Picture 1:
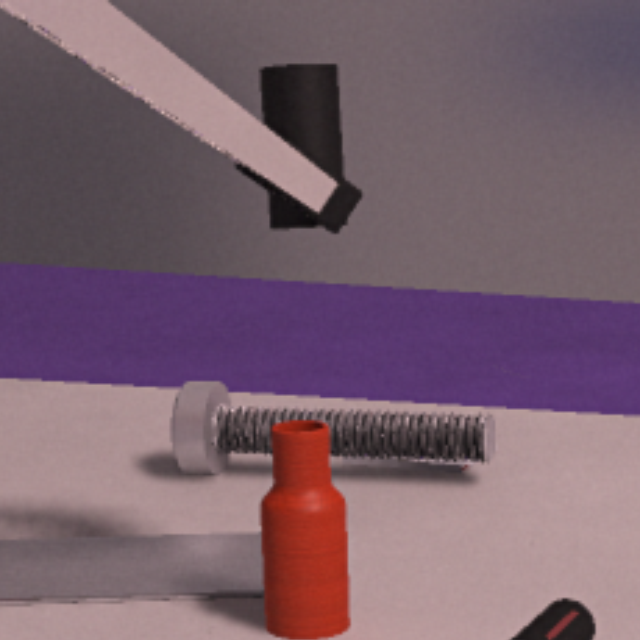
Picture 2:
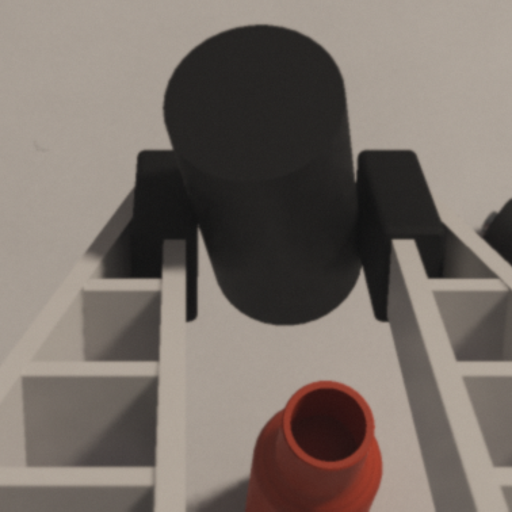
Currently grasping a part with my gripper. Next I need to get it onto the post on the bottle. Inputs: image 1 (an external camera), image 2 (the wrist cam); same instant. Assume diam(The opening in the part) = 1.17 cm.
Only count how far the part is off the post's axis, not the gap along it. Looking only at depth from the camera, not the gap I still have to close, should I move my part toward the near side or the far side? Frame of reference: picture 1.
Toward the near side.
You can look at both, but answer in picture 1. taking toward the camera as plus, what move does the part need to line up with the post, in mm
+7.7 mm
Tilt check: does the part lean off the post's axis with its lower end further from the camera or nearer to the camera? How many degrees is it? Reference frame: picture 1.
8.8° nearer
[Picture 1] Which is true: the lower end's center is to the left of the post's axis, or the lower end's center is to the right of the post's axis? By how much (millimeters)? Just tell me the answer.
3.1 mm right
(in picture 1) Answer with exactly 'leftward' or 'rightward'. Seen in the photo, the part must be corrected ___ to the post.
leftward
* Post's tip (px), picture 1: (300, 426)
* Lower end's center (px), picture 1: (308, 227)
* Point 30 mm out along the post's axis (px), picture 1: (293, 266)
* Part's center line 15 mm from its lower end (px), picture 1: (303, 144)
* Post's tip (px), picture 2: (328, 424)
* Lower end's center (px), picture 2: (287, 257)
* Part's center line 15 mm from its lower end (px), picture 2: (271, 183)
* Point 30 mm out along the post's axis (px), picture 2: (355, 326)
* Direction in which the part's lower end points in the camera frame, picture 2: [0.15, 0.49, 0.86]
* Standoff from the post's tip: 35.8 mm
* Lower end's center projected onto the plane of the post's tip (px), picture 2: (268, 385)
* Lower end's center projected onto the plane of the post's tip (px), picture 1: (315, 416)
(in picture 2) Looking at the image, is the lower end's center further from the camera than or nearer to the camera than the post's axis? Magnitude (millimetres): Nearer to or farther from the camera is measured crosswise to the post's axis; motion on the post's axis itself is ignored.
2.9 mm further
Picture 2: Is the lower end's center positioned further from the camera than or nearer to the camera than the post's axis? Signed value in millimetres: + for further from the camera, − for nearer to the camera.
2.9
